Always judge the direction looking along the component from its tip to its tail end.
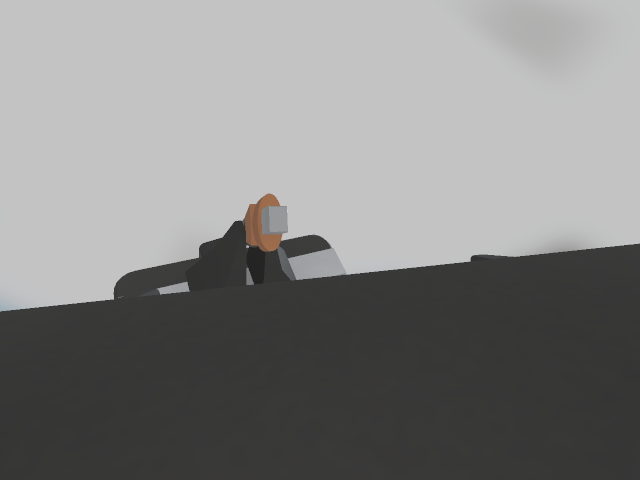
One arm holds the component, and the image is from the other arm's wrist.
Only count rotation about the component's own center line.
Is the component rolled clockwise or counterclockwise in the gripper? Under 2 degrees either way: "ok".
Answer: clockwise

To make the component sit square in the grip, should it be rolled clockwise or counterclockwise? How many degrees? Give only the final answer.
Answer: 9.7 degrees counterclockwise
